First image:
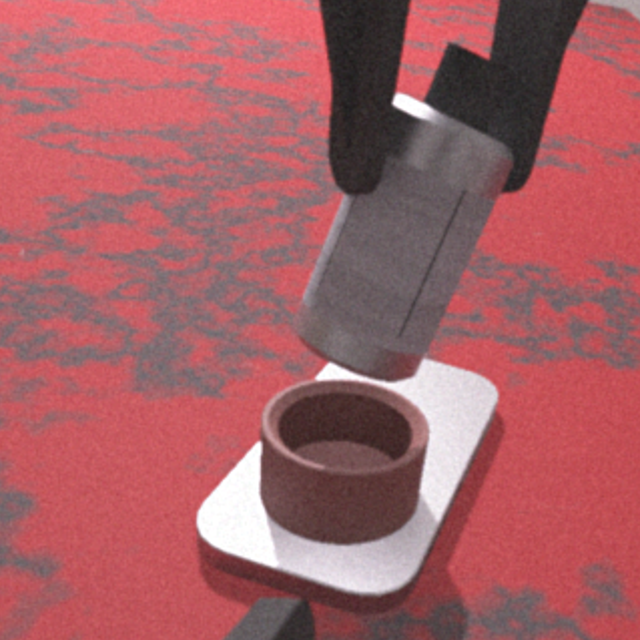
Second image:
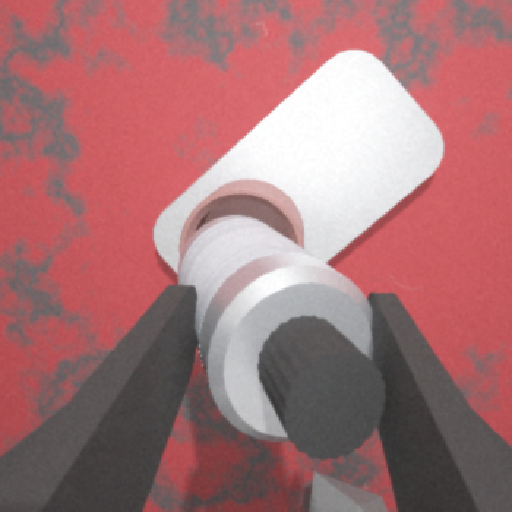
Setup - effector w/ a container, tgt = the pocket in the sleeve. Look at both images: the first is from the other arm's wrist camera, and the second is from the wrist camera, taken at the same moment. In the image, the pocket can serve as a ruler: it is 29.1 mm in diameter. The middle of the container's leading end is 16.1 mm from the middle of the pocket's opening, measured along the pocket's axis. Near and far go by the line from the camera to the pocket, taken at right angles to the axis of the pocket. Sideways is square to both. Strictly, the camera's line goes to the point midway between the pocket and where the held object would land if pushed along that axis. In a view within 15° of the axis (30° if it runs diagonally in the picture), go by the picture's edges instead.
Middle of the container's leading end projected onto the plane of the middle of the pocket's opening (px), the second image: (241, 248)
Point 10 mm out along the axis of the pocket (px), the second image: (235, 261)
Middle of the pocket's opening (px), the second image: (241, 250)
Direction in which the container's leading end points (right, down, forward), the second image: [-0.30, -0.07, 0.95]
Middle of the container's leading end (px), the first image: (352, 355)
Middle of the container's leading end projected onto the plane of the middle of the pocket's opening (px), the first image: (345, 420)
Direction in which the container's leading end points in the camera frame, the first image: [-0.42, 0.87, 0.26]
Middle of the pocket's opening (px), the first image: (347, 421)
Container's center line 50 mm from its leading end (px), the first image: (453, 123)

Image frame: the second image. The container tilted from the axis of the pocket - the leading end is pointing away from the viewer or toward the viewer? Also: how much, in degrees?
Away, 12 degrees

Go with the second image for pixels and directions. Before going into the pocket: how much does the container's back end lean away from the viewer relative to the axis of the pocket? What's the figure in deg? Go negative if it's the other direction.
-12
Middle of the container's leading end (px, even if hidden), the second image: (232, 267)
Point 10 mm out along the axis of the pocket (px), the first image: (351, 382)

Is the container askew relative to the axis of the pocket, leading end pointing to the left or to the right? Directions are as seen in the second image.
Left

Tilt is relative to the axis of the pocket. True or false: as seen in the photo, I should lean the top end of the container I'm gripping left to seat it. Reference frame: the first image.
True

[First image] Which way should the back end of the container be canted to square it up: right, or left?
It should be canted left.
